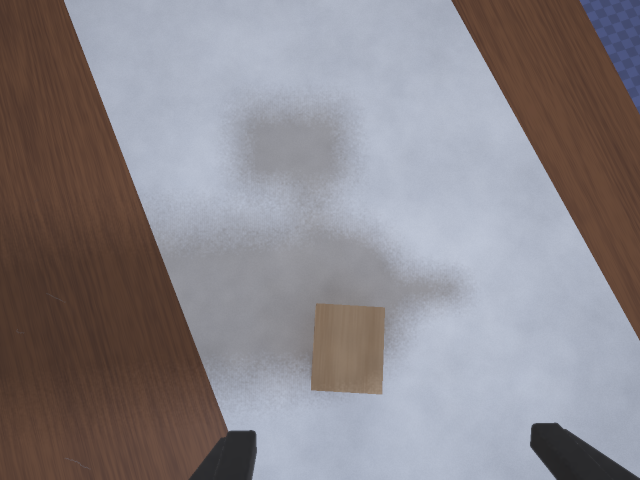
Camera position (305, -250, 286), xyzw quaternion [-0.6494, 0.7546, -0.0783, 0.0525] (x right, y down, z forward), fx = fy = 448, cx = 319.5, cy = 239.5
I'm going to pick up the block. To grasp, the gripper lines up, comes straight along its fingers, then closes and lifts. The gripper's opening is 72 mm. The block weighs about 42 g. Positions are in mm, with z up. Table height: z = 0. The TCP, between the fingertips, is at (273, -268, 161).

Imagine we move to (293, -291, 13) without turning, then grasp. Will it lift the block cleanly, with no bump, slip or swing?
No

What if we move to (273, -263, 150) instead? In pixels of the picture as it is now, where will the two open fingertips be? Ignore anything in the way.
(243, 435) and (495, 429)
